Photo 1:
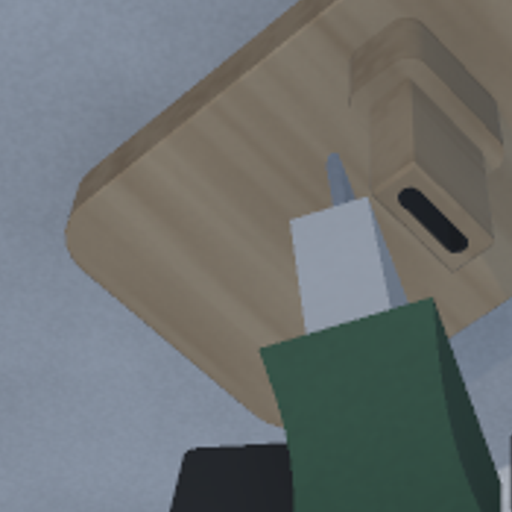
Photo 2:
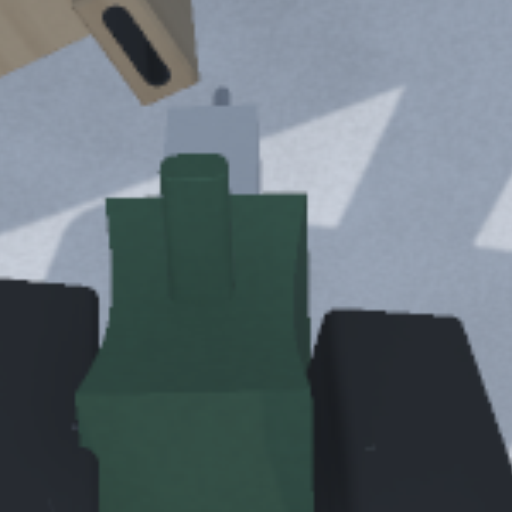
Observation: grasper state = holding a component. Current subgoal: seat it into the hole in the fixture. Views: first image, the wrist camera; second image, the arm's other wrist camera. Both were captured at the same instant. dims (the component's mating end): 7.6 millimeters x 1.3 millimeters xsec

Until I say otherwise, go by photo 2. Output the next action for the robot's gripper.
Swing the component's back end 5° to the right and 9° away from the viewer, pivoting on its tip. Turn it 24° anticlockwise, as seen from its back end. Shift the component 6 mm to the left and 7 mm toward the viewer. Then slide it straight in.
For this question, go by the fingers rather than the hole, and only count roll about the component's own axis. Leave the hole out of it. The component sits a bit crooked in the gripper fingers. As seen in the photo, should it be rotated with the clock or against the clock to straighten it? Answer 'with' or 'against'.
with
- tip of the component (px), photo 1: (341, 176)
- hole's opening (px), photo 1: (433, 220)
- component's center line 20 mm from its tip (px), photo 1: (373, 347)
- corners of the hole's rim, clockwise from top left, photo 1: (396, 197), (411, 186), (470, 243), (454, 254)
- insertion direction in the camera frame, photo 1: [0.02, -0.54, 0.84]
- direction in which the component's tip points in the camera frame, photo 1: [-0.11, -0.64, 0.76]
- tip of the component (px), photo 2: (224, 117)
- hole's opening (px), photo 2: (136, 46)
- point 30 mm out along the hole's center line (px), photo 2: (153, 341)
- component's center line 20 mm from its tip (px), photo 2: (217, 269)
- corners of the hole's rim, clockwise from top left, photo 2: (100, 14), (121, 4), (172, 78), (152, 87)
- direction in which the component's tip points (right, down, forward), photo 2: [0.08, -0.45, 0.89]
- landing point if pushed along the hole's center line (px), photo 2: (224, 112)
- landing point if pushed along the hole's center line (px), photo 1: (341, 172)
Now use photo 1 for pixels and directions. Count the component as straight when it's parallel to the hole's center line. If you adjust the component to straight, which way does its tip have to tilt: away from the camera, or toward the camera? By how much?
Away from the camera, 8 degrees
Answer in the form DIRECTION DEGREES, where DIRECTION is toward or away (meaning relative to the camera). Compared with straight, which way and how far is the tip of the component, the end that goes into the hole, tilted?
toward 8
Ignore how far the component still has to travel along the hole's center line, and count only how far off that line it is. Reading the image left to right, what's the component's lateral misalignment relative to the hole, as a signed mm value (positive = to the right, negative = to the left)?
-8 mm
